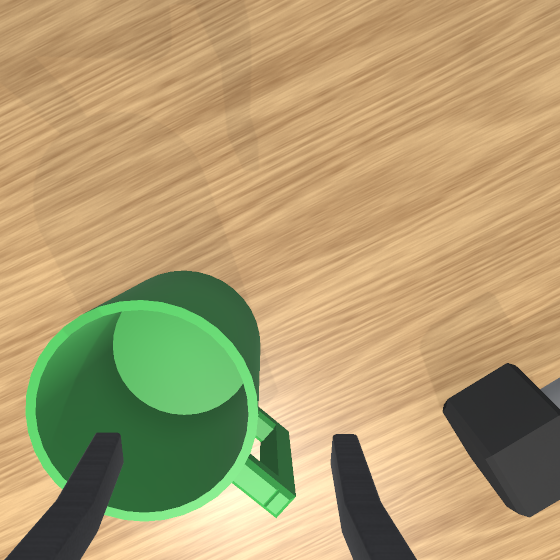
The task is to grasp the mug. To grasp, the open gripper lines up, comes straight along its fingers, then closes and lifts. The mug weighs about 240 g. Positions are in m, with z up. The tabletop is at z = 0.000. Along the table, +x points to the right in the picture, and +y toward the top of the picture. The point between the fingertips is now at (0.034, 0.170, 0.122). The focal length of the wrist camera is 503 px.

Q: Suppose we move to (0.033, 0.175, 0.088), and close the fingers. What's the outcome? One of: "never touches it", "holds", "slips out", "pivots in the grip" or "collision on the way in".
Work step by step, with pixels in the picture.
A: Open fingertips: (144, 392) and (316, 394)
Their height above the table: 0.088 m
Way in: clear.
The fingers overlap it by 0.008 m from their tips.
Width at the pads: 0.005 m
Once gripped, the pads press on it head-on.
Weight: about 240 g
Center of mass: (181, 376)
The pads can hold that.
Answer: holds

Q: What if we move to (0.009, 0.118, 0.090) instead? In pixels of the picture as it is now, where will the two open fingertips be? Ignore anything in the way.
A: (85, 539) and (252, 540)

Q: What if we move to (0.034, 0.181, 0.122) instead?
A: (120, 412) and (331, 414)

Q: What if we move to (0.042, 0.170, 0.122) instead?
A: (149, 448) and (357, 449)

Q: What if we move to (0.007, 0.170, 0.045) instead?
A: (111, 371) and (251, 372)

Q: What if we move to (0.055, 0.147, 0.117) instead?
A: (196, 510) and (393, 510)

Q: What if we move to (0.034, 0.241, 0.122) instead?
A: (112, 210) and (334, 214)

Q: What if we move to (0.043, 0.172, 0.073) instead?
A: (181, 387) and (339, 388)
